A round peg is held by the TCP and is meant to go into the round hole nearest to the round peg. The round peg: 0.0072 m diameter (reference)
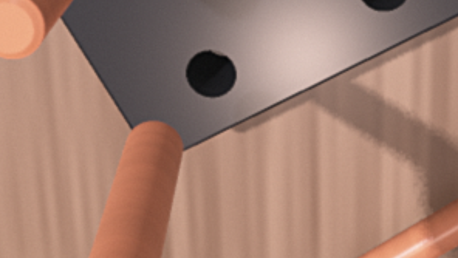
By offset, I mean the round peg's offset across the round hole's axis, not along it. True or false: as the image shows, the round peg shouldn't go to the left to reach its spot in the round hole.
True
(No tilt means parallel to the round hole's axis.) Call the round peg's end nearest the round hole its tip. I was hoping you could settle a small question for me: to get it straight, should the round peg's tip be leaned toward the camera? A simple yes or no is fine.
Yes
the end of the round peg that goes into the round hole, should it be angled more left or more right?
right
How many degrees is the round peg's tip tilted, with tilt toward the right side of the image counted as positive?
-3°
